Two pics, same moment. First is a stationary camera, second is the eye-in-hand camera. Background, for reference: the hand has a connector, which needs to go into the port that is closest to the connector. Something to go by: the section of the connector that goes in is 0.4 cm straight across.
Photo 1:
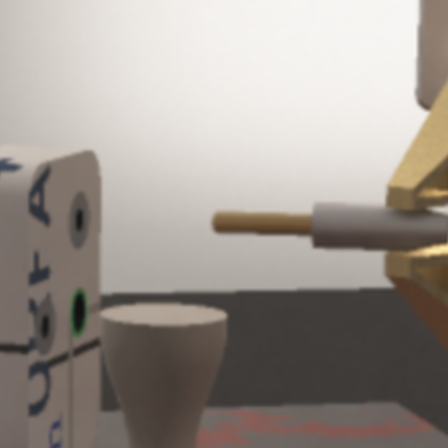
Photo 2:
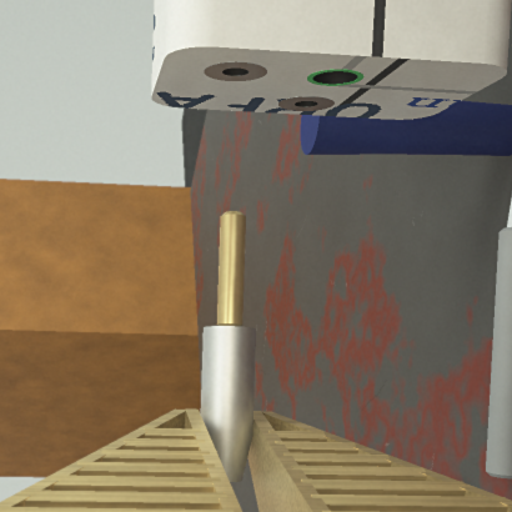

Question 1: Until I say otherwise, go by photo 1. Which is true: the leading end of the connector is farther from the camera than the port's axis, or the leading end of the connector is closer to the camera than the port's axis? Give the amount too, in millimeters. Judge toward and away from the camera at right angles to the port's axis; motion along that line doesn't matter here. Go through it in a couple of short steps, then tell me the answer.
Photo 1: tip at [213, 222], port at [79, 220]
Photo 2: tip at [233, 213], port at [235, 71]
Let g be the gap along the axis, d the offset away from photo 1's camera, and s the offset downward in photo 1
s ≈ -1.1 mm
In photo 1 it looks 23.3 mm out along the axis: 0.94 g + 0.35 d = 23.3
In photo 2 it looks 20.6 mm out along the axis: 0.96 g - 0.27 d + 0.09 s = 20.6
Solving: g = 22.9 mm, d = 4.9 mm
Answer: Farther, 4.9 mm

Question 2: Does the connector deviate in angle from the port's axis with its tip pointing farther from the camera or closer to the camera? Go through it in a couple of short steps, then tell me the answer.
If it were straight, the connector would be seen about 72° from end-on
It's seen about 78° from end-on
Its back end leans 78 - 72 = 6° farther from the camera, so its tip points closer to the camera
Answer: Closer

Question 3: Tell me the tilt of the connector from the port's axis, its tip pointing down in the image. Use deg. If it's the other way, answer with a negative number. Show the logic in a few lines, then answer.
Tip at [213, 222]
30 mm back along its center line: [383, 227]
If it were straight, that would be at [379, 232]
The difference has a component of 4.8 px up in the image
At about 5.83 px/mm, that's 4.8 / 5.83 = 0.8 mm
Its back end leans asin(0.8 / 30) = 2° that way, so its tip points down in the image
Answer: 2

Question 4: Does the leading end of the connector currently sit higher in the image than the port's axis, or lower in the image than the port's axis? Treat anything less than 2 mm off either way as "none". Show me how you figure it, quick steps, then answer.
Tip at [213, 222], port at [79, 220]
Gap along the axis ≈ 23.0 mm
Pushed straight in, it lands at [89, 214]
Its miss has a component of 6.4 px up in the image
Scale that way ≈ 5.7 px/mm
Offset = 6.4 / 5.7 = 1.1 mm
Answer: none

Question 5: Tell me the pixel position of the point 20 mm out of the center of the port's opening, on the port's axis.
[187, 227]

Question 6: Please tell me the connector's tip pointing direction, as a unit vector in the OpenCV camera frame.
[-0.98, -0.05, 0.18]

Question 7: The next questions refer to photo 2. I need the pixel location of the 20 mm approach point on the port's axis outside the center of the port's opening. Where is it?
[230, 198]

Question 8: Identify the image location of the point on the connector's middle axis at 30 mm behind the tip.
[227, 405]

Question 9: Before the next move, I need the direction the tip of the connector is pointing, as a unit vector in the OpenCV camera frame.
[0.03, -1.00, 0.02]

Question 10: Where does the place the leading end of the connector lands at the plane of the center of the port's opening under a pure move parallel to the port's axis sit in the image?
[239, 61]
